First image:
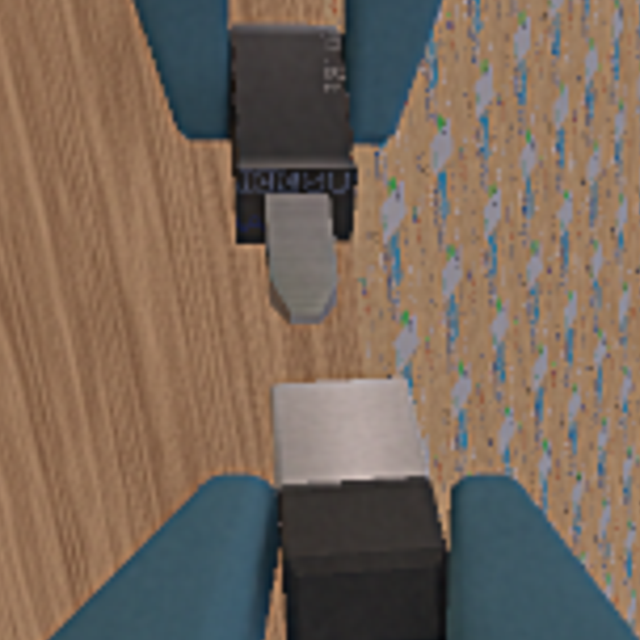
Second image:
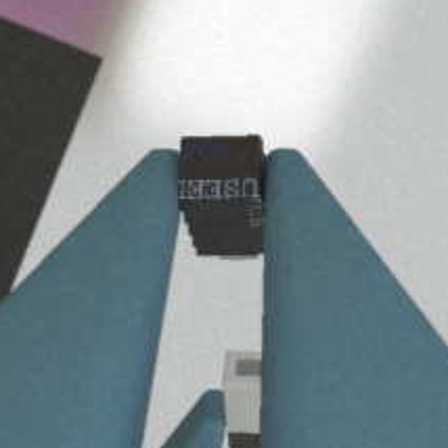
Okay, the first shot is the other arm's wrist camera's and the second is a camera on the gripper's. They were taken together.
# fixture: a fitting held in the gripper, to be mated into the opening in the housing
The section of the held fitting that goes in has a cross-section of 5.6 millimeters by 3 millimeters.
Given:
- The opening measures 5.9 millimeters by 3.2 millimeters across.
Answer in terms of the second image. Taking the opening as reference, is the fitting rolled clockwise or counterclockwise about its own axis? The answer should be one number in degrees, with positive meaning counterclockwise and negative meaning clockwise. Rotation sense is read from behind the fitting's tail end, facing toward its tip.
4
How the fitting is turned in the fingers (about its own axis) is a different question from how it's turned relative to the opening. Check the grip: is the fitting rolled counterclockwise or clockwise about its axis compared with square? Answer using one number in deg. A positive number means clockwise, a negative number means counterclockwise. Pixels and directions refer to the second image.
-1
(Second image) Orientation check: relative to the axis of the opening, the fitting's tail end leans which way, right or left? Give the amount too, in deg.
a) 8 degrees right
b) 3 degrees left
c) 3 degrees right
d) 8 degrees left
b
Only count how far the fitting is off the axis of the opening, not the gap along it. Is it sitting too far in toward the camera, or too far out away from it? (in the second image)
Too far out away from it
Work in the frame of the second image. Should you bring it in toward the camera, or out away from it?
In toward the camera
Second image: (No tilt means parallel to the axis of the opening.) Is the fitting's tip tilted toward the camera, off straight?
No.
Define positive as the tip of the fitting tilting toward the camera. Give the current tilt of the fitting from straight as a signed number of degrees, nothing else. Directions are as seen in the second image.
-22
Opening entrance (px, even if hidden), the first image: [340, 423]
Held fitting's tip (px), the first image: [305, 319]
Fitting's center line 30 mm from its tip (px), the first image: [285, 84]
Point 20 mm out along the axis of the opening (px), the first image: [322, 308]
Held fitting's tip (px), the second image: [240, 256]
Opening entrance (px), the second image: [252, 367]
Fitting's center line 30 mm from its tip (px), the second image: [222, 178]
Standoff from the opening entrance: 25 mm
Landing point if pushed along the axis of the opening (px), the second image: [247, 352]
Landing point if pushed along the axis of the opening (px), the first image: [324, 462]
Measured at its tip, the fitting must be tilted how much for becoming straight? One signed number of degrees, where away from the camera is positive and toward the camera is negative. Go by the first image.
-22°
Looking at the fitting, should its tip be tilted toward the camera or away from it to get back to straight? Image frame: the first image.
toward
